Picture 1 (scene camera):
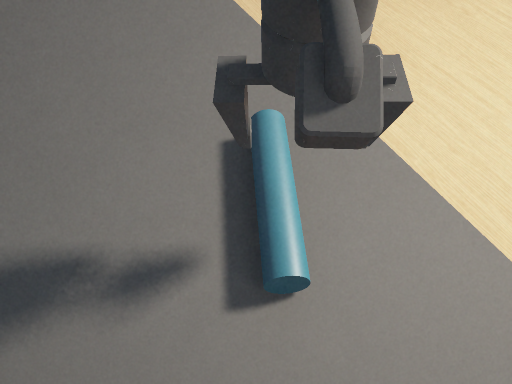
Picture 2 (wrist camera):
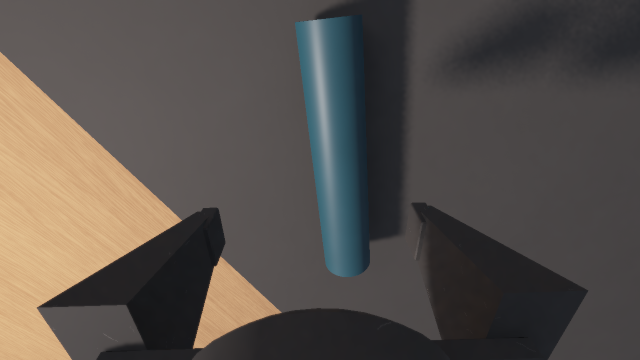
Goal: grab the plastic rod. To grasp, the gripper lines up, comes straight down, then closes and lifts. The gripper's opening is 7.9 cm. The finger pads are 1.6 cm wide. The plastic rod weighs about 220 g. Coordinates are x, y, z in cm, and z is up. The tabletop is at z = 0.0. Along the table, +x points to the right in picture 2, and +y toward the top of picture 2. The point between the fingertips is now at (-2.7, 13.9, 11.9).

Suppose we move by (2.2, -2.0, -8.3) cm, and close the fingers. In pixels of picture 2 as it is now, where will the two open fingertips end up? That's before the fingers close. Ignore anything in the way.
(288, 176) and (400, 173)

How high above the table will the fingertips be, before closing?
3.6 cm

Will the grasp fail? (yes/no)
yes

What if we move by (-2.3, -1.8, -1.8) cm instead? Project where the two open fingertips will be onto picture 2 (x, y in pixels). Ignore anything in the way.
(192, 234) and (348, 230)

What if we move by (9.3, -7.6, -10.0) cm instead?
(377, 224) and (469, 221)

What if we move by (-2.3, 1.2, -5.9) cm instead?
(205, 147) and (341, 144)

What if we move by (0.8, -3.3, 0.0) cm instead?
(251, 281) and (414, 276)
